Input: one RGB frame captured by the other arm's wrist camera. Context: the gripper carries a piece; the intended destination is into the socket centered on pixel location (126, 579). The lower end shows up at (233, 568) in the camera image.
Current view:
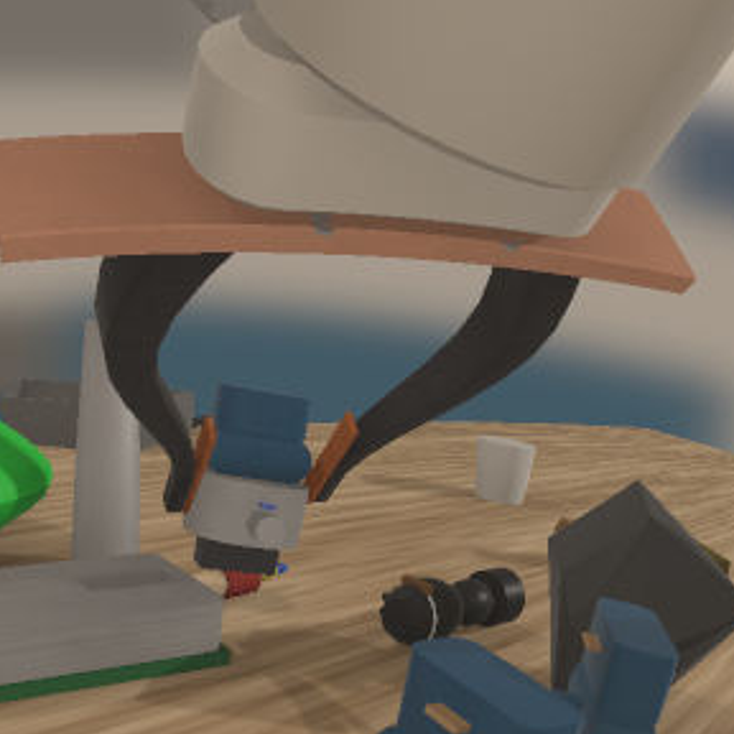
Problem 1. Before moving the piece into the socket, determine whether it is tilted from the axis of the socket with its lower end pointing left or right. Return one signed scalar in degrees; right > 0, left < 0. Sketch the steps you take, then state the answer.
Lower end at (233, 568)
50 mm back along its center line: (264, 391)
If it were straight, that would be at (247, 389)
The difference has a component of 18.5 px right
At about 3.75 px/mm, that's 18.5 / 3.75 = 4.9 mm
Its rear end leans asin(4.9 / 50) = 6° that way, so its lower end points left
=> -6

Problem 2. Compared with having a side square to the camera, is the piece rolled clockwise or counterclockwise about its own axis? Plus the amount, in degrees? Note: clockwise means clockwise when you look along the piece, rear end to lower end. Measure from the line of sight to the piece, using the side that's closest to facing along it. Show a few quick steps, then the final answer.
Across its lower end, its midline runs from (197, 564) to (268, 572)
Square to the camera, that would run from (196, 561) to (270, 576)
So it's rolled about 20° counterclockwise
=> Counterclockwise, 20°

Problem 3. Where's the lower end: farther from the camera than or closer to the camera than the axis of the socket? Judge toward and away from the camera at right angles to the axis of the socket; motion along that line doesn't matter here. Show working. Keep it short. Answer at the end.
Lower end at (233, 568), socket at (126, 579)
Gap along the axis ≈ 1.8 mm
Pushed straight in, it lands at (233, 574)
Its miss has a component of 13.1 px farther from the camera
Scale that way ≈ 1.17 px/mm
Offset = 13.1 / 1.17 = 11.2 mm
=> Farther

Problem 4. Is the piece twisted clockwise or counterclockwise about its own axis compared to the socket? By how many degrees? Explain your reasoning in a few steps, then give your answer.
Across its lower end, its midline runs from (197, 564) to (268, 572)
Matched to the socket, that would run from (201, 567) to (264, 569)
So it's rolled about 15° clockwise
=> Clockwise, 15°

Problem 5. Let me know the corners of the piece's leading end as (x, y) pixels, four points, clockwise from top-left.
(194, 561), (264, 569), (272, 576), (200, 568)

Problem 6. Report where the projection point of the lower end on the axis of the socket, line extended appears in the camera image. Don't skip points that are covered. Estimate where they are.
(126, 573)
